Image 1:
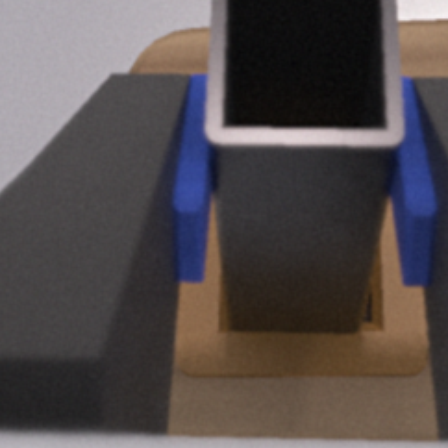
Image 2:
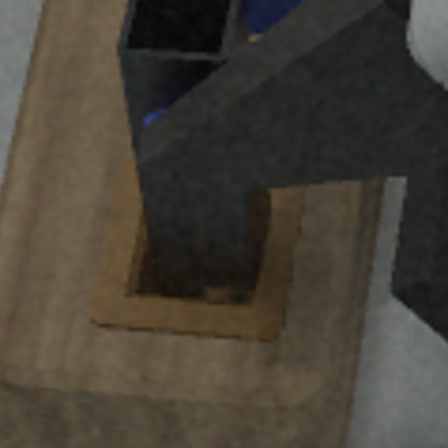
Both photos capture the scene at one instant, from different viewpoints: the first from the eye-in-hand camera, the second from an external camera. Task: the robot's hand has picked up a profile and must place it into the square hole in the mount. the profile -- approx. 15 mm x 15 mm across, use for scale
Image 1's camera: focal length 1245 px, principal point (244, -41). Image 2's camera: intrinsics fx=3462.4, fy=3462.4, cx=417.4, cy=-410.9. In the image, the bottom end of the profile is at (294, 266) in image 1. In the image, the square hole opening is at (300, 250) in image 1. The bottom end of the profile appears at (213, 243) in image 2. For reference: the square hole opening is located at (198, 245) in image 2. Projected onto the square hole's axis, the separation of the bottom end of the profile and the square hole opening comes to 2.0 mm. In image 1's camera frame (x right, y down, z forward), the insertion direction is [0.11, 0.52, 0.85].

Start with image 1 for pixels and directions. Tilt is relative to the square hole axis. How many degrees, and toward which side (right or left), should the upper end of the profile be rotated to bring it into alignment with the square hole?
6° to the left
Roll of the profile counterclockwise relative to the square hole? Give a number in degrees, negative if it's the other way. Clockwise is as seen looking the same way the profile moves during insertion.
0
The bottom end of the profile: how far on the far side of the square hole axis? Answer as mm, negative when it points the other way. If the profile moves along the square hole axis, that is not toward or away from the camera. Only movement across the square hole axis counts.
-2.2
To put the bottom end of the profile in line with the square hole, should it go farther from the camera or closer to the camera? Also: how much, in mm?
2.2 mm farther
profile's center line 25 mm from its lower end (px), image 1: (298, 180)
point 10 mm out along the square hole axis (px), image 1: (293, 221)
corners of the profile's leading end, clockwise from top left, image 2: (171, 197), (273, 204), (257, 290), (152, 282)
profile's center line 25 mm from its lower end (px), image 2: (197, 133)
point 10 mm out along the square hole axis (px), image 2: (192, 208)
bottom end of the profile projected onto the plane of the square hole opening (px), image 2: (214, 250)
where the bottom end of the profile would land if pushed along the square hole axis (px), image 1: (295, 271)
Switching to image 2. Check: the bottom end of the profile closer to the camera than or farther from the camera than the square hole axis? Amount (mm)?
1.2 mm closer
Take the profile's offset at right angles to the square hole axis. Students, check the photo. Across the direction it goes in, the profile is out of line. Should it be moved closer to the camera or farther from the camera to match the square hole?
Farther
